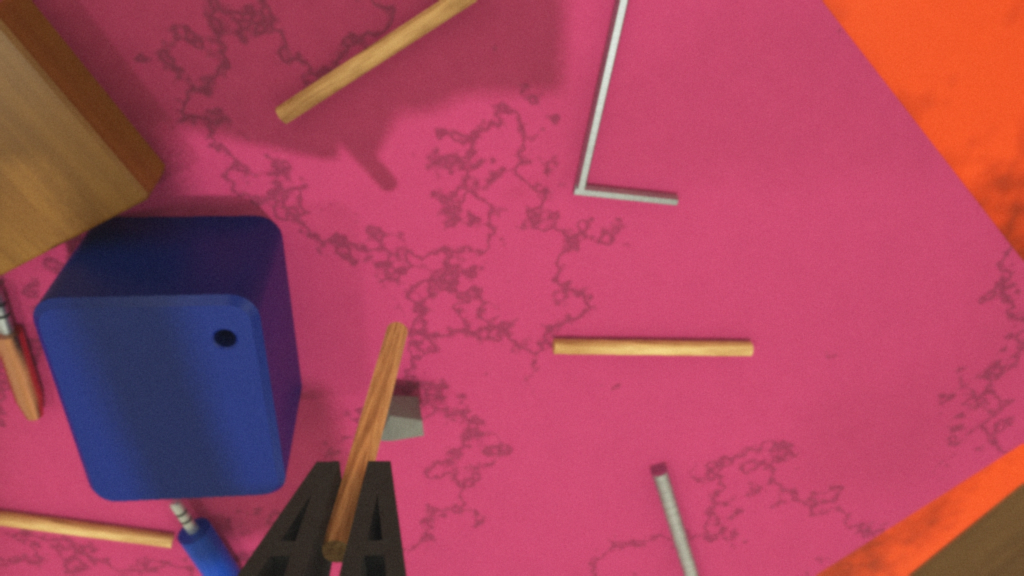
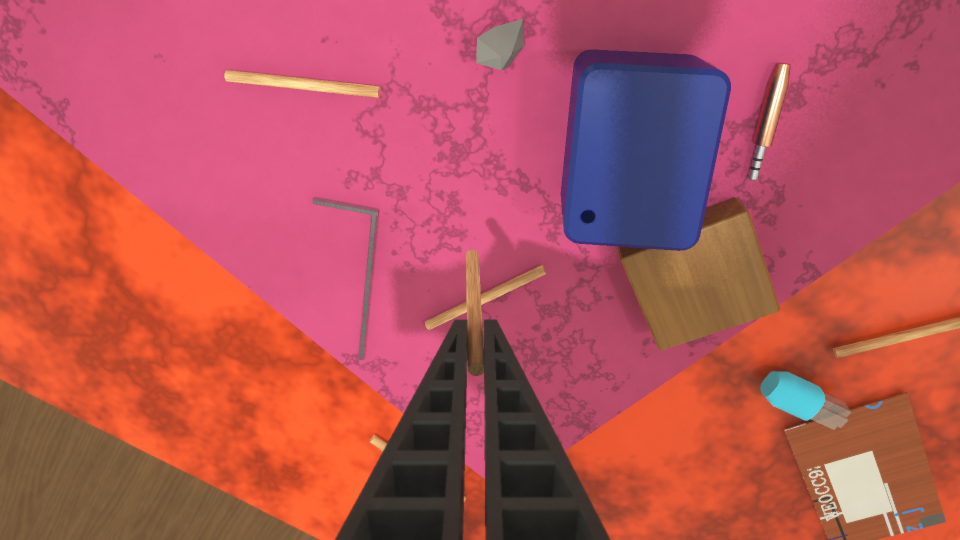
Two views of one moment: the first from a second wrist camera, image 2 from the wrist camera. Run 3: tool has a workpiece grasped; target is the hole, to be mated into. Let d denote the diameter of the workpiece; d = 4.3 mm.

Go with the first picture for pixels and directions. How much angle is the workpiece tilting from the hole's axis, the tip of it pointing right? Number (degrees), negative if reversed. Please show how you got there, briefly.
Tip at (397, 331)
50 mm back along its center line: (350, 502)
If it were straight, that would be at (390, 520)
The difference has a component of 43.7 px left
At about 6.53 px/mm, that's 43.7 / 6.53 = 6.7 mm
Its back end leans asin(6.7 / 50) = 8° that way, so its tip points right
=> +8

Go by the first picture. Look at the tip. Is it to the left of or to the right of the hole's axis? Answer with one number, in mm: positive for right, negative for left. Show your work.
Tip at (397, 331), hole at (224, 339)
Gap along the axis ≈ 14.0 mm
Pushed straight in, it lands at (398, 293)
Its miss has a component of 162.2 px right
Scale that way ≈ 4.66 px/mm
Offset = 162.2 / 4.66 = 34.8 mm
=> +34.8

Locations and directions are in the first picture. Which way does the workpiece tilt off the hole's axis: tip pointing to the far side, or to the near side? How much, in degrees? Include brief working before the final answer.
If it were straight, the workpiece would be seen about 36° from end-on
It's seen about 33° from end-on
Its back end leans 36 - 33 = 3° to the near side, so its tip points to the far side
=> far side, 3 degrees

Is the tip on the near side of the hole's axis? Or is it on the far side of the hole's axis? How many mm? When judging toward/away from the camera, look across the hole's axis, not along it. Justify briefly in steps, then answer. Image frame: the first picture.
The first picture: tip at (397, 331), hole at (224, 339)
The second picture: tip at (472, 255), hole at (588, 217)
Let g be the gap along the axis, d the offset away from the first picture's camera, and s the offset to the right in the first picture
s ≈ 34.8 mm
In the first picture it looks -10.9 mm out along the axis: 0.62 g + 0.78 d - 0.11 s = -10.9
In the second picture it looks 5.0 mm out along the axis: 0.36 g - 0.81 d - 0.47 s = 5.0
Solving: g = 14.0 mm, d = -20.2 mm
=> near side, 20.2 mm
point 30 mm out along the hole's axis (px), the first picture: (194, 432)
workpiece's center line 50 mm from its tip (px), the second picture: (475, 345)
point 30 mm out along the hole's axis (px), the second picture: (594, 252)
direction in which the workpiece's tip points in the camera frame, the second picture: [-0.03, -0.51, 0.86]
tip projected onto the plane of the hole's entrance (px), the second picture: (476, 239)
